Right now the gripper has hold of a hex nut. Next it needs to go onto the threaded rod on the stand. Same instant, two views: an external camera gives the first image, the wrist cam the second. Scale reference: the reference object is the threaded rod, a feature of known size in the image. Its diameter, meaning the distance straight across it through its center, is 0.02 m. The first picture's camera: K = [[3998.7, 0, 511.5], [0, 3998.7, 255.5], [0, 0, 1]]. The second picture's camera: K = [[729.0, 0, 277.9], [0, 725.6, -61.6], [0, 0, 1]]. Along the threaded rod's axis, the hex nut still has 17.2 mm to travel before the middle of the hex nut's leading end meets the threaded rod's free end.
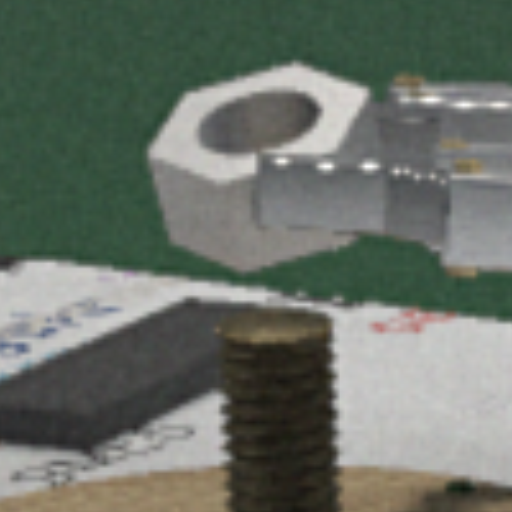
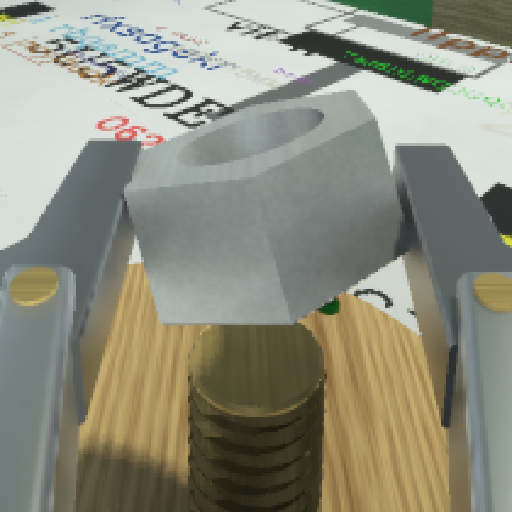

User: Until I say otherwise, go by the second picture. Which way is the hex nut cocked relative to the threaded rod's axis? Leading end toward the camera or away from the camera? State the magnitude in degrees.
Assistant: Toward, 11°
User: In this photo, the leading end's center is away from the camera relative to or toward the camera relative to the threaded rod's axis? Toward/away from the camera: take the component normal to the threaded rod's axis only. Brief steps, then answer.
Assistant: The second picture: leading end at [284, 256], threaded rod at [257, 354]
The first picture: leading end at [280, 212], threaded rod at [274, 320]
Let g be the gap along the axis, d the offset away from the second picture's camera, and s the offset to the right in the second picture
s ≈ 3.5 mm
In the second picture it looks 11.6 mm out along the axis: 0.75 g + 0.66 d - 0.01 s = 11.6
In the first picture it looks 1.8 mm across the axis (right is positive): -1.0 d - 0.07 s = 1.8
Solving: g = 17.3 mm, d = -2.0 mm
Final answer: Toward
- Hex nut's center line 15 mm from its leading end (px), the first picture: [261, 132]
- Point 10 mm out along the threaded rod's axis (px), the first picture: [272, 260]
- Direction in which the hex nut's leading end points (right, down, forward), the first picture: [0.18, 0.84, 0.51]
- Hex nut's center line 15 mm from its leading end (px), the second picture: [254, 149]
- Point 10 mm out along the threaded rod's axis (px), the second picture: [258, 292]
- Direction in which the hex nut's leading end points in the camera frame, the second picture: [0.27, 0.96, 0.00]
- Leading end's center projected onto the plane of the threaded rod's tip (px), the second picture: [281, 366]
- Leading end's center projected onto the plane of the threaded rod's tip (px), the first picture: [285, 314]
